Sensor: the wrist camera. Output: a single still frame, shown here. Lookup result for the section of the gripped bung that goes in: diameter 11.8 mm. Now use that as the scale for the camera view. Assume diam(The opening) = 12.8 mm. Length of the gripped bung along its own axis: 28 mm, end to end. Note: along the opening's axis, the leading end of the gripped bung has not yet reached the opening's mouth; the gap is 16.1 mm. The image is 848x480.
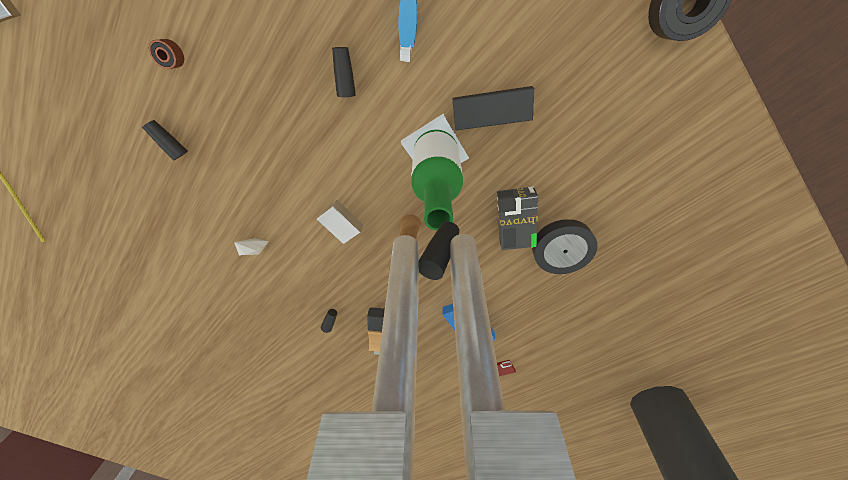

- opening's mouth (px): (438, 219)
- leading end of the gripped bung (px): (450, 229)
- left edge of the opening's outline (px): (426, 220)
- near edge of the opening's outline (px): (437, 209)
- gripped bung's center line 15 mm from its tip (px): (439, 250)
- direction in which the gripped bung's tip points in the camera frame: [0.37, -0.67, 0.65]
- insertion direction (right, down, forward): [0.01, -0.64, 0.77]
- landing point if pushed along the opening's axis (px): (448, 210)
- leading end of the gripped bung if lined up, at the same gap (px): (439, 238)

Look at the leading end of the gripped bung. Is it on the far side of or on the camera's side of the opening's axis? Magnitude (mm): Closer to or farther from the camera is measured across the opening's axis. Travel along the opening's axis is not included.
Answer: 5.4 mm to the camera's side

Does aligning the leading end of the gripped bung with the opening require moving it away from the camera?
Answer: yes

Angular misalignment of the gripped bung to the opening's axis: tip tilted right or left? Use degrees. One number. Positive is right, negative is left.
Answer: 22

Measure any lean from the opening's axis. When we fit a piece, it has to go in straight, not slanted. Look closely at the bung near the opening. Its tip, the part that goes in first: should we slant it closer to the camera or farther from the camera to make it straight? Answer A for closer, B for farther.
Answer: B

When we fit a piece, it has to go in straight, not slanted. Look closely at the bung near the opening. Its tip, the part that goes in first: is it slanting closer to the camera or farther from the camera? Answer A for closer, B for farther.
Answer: A
